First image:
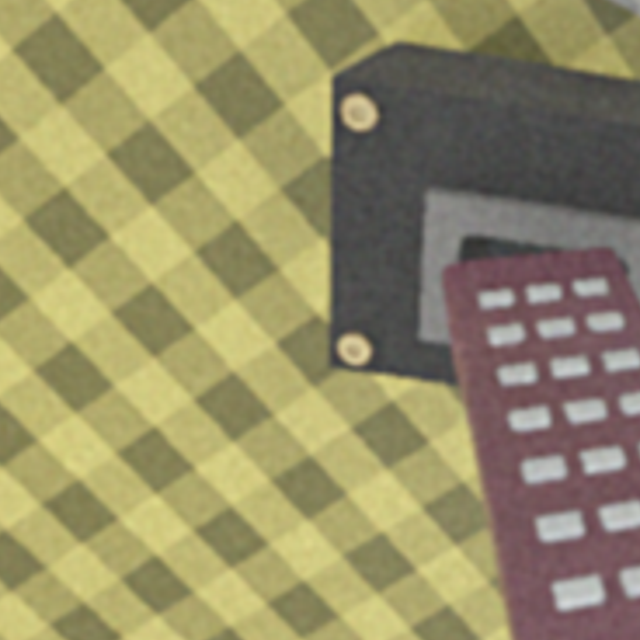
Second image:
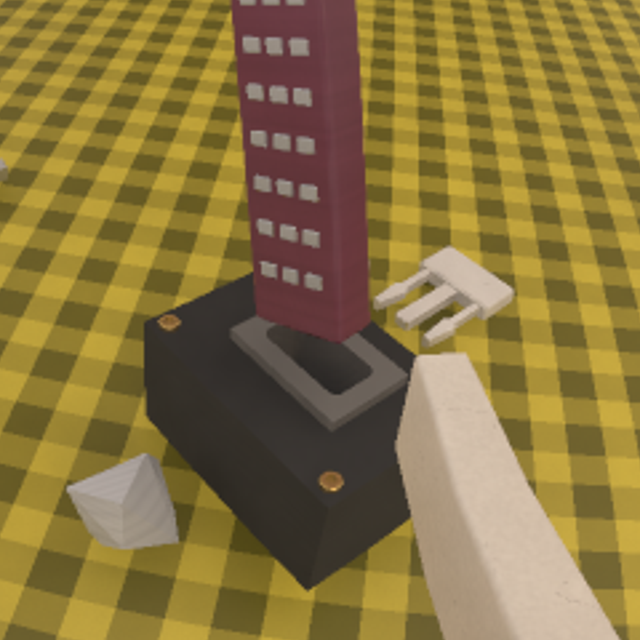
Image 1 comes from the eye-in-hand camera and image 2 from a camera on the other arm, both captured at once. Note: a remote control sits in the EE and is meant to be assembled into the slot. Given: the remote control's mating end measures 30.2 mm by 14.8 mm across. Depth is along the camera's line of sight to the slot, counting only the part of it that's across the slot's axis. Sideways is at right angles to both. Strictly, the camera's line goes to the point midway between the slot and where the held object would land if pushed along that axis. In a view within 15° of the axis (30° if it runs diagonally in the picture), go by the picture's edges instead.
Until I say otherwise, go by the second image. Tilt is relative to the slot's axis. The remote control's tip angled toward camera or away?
toward

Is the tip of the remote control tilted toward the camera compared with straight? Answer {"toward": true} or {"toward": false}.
{"toward": true}

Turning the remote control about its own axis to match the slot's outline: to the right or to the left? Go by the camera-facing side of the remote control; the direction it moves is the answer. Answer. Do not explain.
left

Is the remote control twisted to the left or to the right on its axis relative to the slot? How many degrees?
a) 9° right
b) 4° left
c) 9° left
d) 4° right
a

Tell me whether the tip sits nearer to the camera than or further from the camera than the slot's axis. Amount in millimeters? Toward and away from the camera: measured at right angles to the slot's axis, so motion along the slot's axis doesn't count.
nearer, 3 mm

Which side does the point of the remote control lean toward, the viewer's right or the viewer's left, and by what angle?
The viewer's right, 10°

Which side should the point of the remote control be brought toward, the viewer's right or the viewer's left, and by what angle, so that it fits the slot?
The viewer's left, 10°
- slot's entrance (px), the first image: (541, 286)
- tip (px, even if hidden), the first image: (531, 289)
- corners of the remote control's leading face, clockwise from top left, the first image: (448, 268), (606, 250), (610, 309), (456, 329)
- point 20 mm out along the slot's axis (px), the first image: (523, 325)
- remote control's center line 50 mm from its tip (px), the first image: (584, 445)
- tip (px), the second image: (312, 322)
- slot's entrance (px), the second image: (318, 352)
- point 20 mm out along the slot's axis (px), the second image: (327, 300)
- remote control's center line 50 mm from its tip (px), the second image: (302, 146)
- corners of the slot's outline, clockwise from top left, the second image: (261, 332), (303, 310), (377, 371), (334, 397)
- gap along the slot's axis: 14 mm
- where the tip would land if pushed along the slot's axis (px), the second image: (306, 358)
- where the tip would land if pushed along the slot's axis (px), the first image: (544, 264)
